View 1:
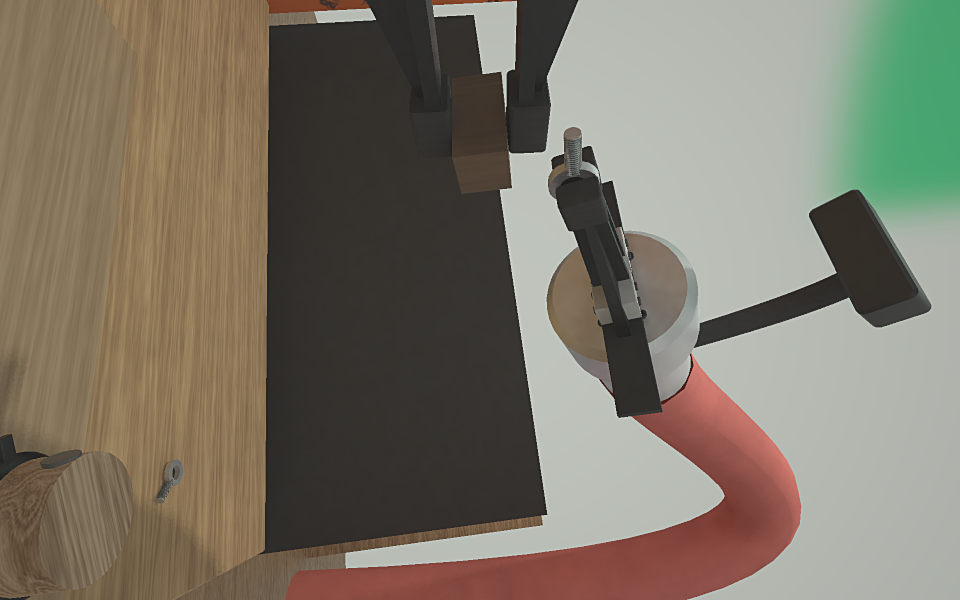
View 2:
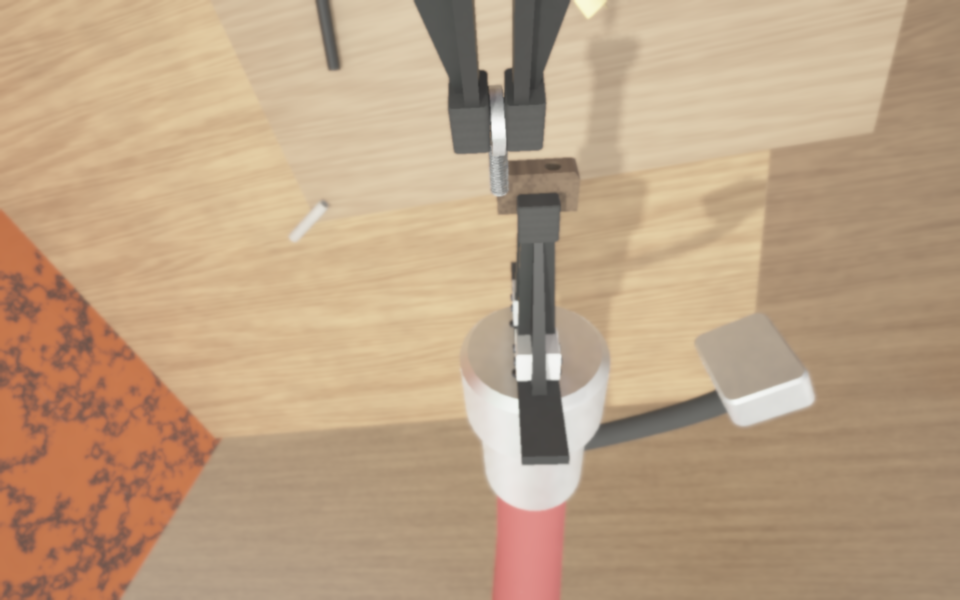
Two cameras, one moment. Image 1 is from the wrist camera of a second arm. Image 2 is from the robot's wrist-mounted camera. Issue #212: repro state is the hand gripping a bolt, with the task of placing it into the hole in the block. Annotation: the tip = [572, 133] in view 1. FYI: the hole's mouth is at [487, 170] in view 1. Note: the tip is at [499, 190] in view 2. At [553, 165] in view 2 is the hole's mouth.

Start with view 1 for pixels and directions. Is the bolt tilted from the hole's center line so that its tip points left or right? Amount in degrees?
Left, 3°
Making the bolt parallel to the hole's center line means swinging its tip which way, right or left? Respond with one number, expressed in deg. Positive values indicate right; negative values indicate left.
3
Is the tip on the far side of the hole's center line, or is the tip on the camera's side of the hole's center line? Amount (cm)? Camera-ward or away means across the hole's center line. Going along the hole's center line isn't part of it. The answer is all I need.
Far side, 2.12 cm
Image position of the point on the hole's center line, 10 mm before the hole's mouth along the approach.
[491, 193]
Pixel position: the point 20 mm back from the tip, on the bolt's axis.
[573, 175]
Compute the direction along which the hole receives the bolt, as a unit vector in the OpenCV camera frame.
[-0.13, -0.46, -0.88]
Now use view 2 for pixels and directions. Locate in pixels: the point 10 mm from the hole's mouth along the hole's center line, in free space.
[554, 140]
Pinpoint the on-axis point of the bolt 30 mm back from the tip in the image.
[496, 99]
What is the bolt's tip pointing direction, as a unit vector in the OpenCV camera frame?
[0.06, 0.65, 0.76]
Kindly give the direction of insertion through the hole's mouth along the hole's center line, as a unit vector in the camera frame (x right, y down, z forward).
[0.07, 0.68, 0.73]
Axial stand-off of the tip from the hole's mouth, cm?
0.90 cm
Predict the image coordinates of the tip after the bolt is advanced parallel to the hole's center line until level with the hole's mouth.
[500, 213]
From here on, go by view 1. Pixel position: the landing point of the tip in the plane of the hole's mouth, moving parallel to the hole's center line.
[573, 110]
